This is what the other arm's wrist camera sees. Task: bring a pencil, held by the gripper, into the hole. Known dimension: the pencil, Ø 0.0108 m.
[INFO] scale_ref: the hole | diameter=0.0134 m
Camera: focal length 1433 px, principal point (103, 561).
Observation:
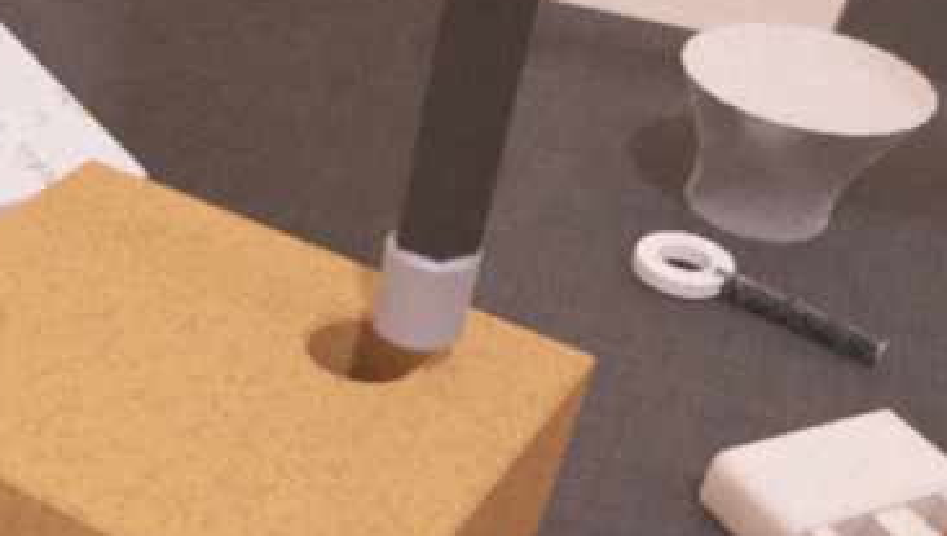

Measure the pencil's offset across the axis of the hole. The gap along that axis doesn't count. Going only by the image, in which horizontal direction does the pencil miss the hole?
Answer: Rightward
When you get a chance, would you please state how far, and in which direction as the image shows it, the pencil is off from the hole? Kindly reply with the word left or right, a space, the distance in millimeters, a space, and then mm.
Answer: right 5.8 mm
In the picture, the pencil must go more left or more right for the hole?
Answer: More left
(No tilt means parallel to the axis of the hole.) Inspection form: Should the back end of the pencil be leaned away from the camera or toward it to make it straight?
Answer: The back end should be leaned 2° toward the camera.
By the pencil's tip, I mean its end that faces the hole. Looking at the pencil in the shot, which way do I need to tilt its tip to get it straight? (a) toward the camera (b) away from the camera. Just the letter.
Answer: b
